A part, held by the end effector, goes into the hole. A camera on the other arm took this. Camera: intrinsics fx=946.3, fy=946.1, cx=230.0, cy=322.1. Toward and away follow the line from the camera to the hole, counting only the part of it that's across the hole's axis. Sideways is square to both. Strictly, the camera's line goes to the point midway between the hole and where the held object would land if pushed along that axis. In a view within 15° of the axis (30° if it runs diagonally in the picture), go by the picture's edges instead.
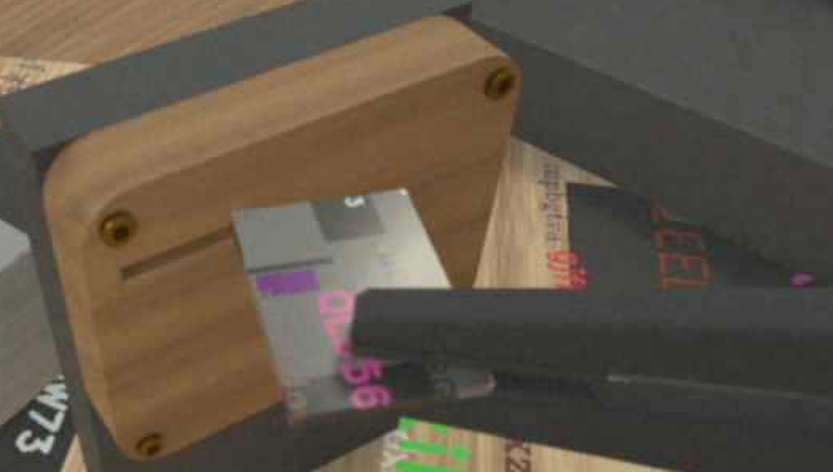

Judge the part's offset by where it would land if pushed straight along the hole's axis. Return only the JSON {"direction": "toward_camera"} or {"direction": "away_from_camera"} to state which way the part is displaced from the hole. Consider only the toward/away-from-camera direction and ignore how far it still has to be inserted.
{"direction": "toward_camera"}
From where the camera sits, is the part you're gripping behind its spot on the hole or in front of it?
In front
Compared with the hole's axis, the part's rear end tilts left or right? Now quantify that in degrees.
18° left
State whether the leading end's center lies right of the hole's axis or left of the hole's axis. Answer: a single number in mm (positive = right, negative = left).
16
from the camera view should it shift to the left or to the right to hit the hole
to the left
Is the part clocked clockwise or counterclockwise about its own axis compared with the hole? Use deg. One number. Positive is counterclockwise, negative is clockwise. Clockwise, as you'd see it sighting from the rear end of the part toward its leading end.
-2
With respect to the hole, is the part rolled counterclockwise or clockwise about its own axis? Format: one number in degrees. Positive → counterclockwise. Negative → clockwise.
-2
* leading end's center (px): (317, 205)
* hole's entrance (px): (201, 246)
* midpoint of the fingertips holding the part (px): (348, 348)
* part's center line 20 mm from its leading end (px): (362, 323)
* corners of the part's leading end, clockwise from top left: (229, 211), (404, 188), (401, 199), (229, 222)
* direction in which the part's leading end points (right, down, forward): [-0.22, -0.78, 0.58]
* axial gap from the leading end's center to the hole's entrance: 12 mm
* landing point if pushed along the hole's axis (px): (270, 156)
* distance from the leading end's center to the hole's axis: 16 mm
